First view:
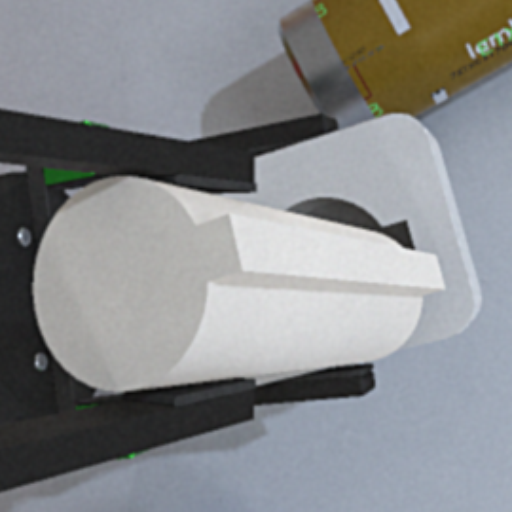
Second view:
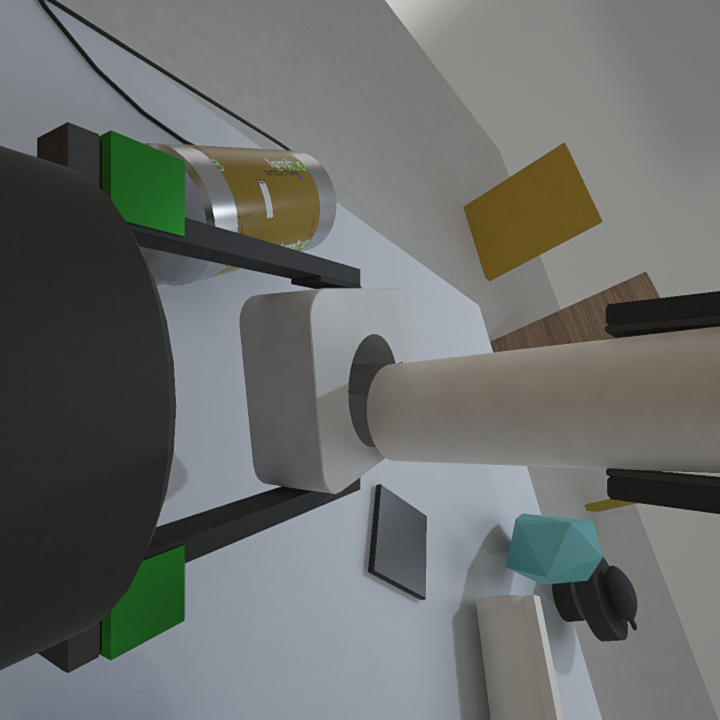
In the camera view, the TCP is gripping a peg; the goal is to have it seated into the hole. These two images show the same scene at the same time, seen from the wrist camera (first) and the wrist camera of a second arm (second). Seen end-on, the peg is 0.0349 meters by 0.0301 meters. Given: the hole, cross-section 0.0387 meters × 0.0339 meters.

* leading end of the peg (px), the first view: (359, 295)
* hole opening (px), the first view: (324, 269)
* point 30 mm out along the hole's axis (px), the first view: (290, 271)
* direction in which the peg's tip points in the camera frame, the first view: [0.46, 0.07, 0.88]
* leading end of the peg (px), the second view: (396, 412)
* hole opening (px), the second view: (375, 390)
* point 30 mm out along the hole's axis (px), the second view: (475, 392)
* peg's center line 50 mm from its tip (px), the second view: (563, 405)
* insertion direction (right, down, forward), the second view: [-0.88, 0.01, 0.47]
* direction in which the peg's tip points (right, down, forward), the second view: [-0.78, 0.10, 0.62]
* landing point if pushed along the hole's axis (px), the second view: (387, 411)
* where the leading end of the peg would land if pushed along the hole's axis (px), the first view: (361, 295)
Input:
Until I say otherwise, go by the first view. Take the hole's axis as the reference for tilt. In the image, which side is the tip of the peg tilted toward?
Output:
Right
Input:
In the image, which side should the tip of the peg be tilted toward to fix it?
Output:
Left
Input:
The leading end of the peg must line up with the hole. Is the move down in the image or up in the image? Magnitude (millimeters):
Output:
up, 6 mm
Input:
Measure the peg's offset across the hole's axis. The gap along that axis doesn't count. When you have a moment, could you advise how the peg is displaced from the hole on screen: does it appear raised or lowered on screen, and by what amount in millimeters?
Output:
Lowered, 6 mm
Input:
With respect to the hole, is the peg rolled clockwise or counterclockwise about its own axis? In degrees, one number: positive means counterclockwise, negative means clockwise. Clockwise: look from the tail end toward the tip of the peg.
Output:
1
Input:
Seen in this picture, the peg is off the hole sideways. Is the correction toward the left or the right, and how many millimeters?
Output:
Toward the left, 9 mm
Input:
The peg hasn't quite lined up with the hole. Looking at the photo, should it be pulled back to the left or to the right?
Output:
It should be pulled back to the left.
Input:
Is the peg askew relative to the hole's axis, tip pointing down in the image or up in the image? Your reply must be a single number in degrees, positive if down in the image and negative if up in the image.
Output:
4
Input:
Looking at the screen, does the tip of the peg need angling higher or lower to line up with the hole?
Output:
Higher
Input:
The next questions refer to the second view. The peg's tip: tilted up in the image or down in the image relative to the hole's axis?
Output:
down
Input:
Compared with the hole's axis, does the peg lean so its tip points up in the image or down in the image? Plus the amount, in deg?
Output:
down, 4°
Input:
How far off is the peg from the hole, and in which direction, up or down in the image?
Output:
6 mm down
